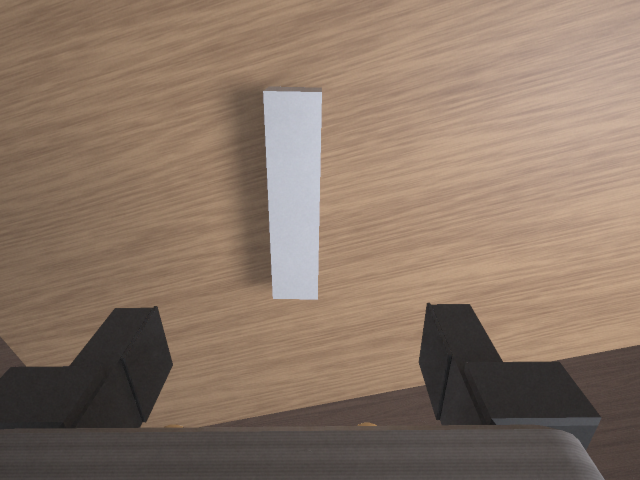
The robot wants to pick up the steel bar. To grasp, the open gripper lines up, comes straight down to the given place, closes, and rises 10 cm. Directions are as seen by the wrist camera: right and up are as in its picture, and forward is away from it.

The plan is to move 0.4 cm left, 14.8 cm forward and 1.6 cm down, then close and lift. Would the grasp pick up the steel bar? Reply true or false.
false

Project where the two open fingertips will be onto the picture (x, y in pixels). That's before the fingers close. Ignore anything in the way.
(246, 305) and (359, 303)
